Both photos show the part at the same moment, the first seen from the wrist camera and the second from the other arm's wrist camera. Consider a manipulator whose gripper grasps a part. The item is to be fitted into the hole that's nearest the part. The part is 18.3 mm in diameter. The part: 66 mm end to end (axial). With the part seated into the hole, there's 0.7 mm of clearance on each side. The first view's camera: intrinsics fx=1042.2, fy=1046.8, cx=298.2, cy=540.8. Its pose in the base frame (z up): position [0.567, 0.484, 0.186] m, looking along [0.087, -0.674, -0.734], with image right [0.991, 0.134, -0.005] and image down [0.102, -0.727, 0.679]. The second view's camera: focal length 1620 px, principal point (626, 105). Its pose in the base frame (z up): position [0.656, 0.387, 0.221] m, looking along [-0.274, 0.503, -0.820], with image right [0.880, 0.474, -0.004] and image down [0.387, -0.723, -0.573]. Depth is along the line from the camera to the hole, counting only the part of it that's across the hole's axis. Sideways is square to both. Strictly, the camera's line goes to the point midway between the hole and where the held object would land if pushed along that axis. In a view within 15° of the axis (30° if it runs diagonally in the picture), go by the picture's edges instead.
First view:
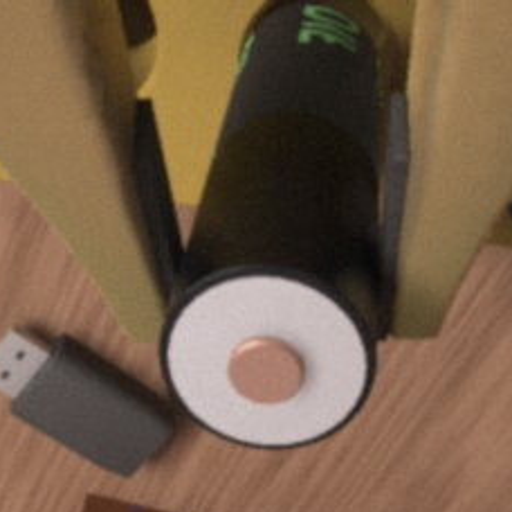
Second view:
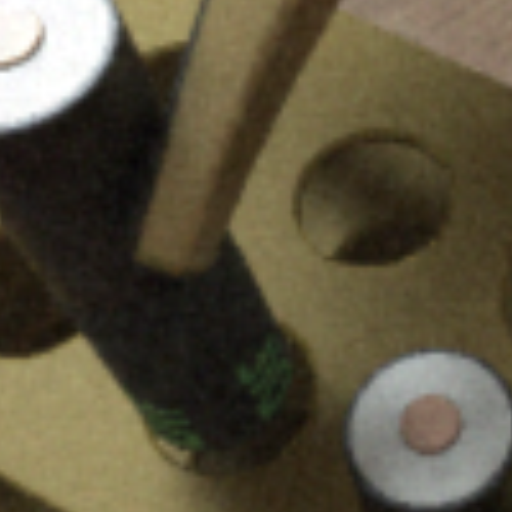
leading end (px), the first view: (310, 78)
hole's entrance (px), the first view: (319, 69)
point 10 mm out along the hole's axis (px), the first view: (319, 98)
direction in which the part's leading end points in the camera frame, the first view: [0.06, -0.69, 0.72]
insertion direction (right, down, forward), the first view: [0.01, -0.68, 0.73]
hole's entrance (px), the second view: (231, 392)
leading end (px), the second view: (217, 380)
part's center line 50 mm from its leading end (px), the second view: (71, 142)
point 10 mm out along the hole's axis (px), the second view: (213, 354)
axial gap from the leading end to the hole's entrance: 2.7 mm
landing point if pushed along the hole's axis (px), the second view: (222, 390)
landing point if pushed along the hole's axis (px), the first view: (310, 71)

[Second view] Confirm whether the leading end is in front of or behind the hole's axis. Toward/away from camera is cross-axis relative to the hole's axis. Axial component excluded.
behind

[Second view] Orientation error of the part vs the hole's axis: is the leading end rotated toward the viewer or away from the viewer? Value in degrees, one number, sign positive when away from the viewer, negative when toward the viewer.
-2

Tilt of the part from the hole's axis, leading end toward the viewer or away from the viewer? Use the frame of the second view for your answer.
toward

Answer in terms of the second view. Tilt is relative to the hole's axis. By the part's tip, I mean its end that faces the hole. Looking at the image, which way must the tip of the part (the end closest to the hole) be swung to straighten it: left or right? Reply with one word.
left

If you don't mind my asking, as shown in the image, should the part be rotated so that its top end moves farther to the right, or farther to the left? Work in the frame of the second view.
Its top end should move 3° farther to the right.

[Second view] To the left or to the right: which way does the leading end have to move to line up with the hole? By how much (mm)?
right, 0.8 mm
